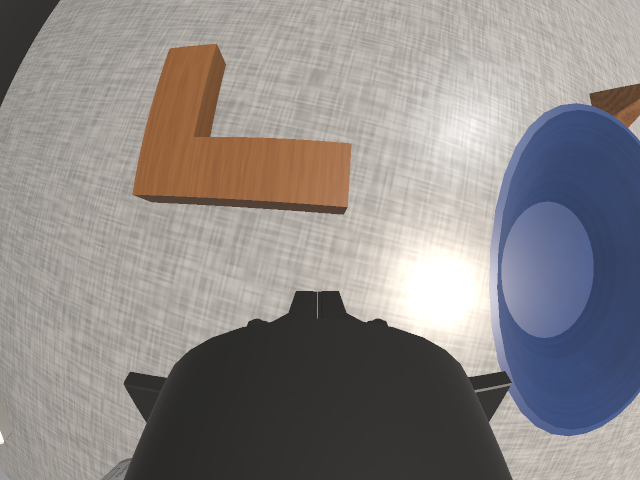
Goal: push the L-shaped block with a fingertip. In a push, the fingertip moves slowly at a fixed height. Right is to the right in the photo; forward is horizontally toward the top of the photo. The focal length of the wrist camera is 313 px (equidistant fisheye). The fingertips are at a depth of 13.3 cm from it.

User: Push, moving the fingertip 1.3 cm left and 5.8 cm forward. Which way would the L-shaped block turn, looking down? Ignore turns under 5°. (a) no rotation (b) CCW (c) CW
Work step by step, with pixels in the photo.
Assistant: The push goes from (317, 300) to (288, 169).
In the photo, it goes mostly up.
The center of mass is at (218, 143). Projected to the push's height, it's at (214, 139).
The push's line passes right of the center of mass.
Pushing up, right of the center of mass, turns it counterclockwise.
Answer: b
